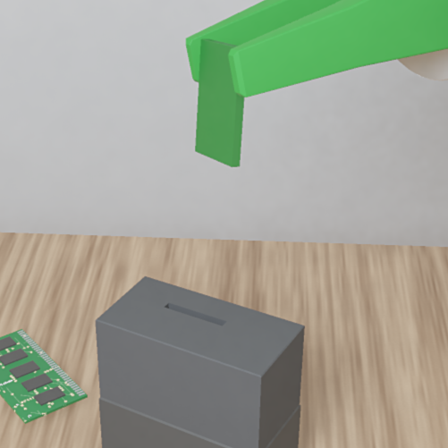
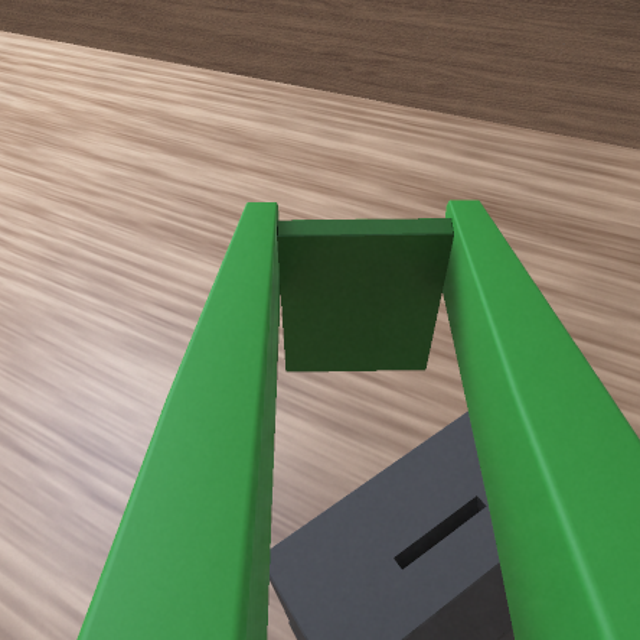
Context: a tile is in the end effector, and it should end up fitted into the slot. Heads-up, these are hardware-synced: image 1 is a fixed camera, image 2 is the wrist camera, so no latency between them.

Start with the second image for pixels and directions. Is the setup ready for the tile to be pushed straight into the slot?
Not yet. Tilt the tile's top 9.3° left and 10.2° away from the camera, pivoting on its leading end. Twist it 31.8° counterclockwise, as seen from its top. Shift the tile 12.0 mm right and 2.4 mm away from the camera. Then push it straight in.
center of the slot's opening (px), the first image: (195, 314)
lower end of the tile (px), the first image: (216, 159)
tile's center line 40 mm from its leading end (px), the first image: (223, 56)
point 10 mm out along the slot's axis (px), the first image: (195, 295)
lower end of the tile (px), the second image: (355, 364)
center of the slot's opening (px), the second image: (440, 531)
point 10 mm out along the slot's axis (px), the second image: (437, 513)
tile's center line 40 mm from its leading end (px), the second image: (363, 244)
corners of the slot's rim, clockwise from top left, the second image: (393, 557), (476, 495), (486, 506), (402, 570)
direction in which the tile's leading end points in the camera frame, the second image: [-0.01, 0.66, 0.75]
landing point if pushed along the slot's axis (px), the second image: (399, 547)
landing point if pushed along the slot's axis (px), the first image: (215, 325)
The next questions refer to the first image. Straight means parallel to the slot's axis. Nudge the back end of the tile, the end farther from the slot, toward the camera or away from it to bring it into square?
Toward the camera
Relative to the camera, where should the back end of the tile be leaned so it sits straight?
Toward the camera
